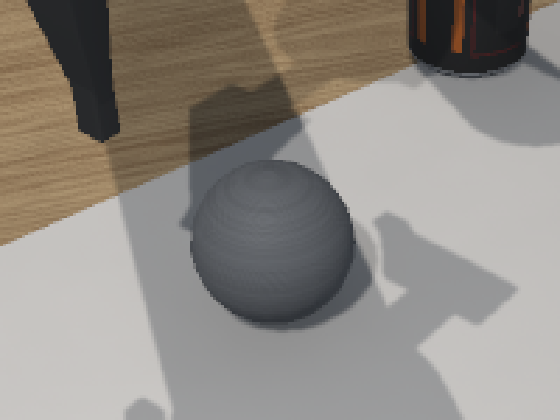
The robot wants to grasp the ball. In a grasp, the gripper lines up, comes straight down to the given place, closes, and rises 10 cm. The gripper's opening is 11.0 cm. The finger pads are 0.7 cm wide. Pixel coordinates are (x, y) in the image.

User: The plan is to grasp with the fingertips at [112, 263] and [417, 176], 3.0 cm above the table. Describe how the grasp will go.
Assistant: It's held firmly, and lifts cleanly.
